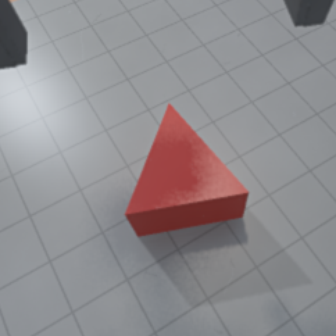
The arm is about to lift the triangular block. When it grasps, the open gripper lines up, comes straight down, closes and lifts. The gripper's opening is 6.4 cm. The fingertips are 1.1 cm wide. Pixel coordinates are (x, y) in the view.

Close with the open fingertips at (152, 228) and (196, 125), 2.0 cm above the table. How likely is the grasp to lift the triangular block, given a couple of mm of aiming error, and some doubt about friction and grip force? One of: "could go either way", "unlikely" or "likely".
could go either way
